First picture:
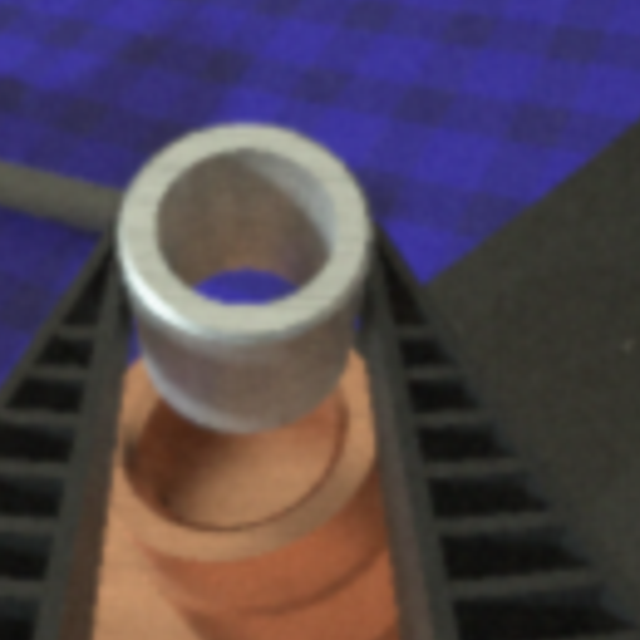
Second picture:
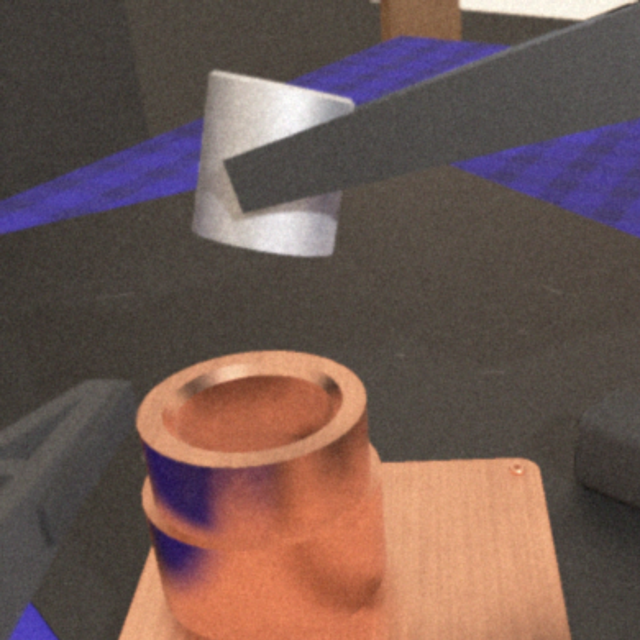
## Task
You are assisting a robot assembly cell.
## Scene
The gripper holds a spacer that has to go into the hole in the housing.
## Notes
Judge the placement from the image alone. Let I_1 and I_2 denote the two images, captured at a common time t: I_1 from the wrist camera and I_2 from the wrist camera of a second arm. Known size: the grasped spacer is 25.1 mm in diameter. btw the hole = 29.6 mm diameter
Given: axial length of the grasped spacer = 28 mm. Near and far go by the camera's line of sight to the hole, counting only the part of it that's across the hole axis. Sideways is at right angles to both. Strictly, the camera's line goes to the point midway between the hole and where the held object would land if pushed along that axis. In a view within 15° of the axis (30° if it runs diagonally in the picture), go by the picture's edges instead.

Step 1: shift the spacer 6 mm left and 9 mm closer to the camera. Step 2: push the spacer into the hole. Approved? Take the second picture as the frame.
Not yet. Swing the spacer's top 14 degrees left and 13 degrees closer to the camera, pivoting on its bottom. Then make that move, and slide it straight in.

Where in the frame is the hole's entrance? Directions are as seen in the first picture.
(232, 430)

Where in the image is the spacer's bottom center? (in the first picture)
(246, 334)

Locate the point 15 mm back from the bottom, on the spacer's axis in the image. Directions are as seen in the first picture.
(246, 281)

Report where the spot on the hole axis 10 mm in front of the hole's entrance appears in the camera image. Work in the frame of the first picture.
(213, 393)

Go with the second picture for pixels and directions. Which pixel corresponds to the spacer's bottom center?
(263, 241)

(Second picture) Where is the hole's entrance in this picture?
(254, 403)

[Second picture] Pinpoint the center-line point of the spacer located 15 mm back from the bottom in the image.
(274, 158)

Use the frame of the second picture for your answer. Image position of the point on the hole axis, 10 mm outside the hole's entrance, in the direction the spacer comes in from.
(247, 357)

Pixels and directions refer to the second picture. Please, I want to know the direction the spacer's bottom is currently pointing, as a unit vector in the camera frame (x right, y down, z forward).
[-0.20, 0.95, 0.25]

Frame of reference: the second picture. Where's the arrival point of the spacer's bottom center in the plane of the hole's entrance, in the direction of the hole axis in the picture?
(281, 377)

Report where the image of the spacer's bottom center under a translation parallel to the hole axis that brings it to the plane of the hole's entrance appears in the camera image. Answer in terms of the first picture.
(298, 451)

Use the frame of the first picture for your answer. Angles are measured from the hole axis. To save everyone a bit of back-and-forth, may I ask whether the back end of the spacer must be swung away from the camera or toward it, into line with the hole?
Away

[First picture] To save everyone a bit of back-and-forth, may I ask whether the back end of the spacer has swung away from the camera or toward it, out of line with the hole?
Toward
